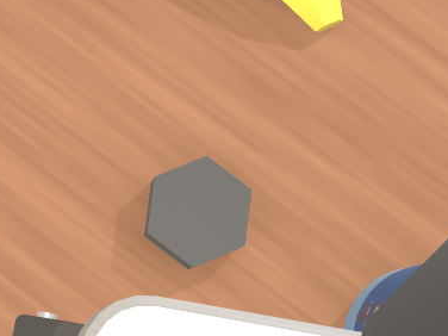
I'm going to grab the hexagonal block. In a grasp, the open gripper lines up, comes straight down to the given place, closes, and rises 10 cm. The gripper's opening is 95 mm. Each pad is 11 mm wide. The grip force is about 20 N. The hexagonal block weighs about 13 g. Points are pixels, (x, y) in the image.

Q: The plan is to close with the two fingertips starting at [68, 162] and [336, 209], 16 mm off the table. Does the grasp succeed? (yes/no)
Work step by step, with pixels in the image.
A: Way in: clear.
Between the pads: nothing. They close 2 mm short of it.
Answer: no
